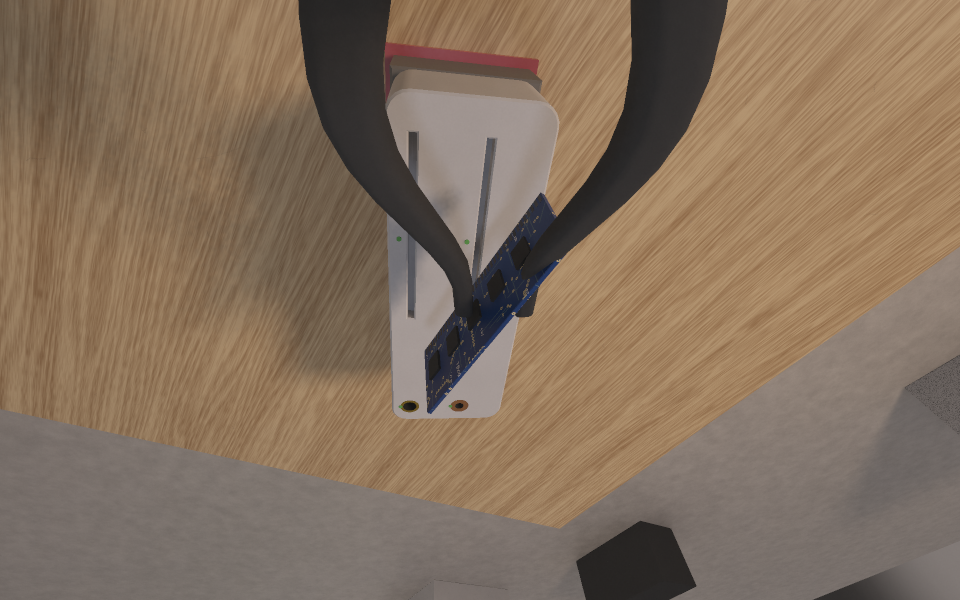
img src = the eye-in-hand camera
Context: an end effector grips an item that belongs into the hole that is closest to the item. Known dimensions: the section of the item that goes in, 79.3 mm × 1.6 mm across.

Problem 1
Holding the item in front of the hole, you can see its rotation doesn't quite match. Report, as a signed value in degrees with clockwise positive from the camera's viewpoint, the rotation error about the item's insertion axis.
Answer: +25.6 degrees

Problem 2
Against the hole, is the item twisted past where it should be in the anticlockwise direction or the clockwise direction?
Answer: clockwise

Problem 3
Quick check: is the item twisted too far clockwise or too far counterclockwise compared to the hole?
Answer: clockwise

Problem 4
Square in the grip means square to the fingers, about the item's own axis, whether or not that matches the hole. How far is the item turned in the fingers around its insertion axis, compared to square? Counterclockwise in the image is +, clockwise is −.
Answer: -32.2°

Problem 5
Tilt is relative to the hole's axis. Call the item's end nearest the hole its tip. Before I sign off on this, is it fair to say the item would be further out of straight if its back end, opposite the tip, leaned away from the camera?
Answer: Yes

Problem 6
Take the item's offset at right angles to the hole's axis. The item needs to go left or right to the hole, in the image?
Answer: Right

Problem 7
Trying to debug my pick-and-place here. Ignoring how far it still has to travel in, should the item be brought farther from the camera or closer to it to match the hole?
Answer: Closer

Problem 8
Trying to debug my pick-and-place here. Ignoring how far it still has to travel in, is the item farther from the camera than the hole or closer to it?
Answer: Farther

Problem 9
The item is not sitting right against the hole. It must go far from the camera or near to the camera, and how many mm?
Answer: Near to the camera, by 3.4 mm.

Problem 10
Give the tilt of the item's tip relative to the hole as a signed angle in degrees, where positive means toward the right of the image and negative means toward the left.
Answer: -1.5°
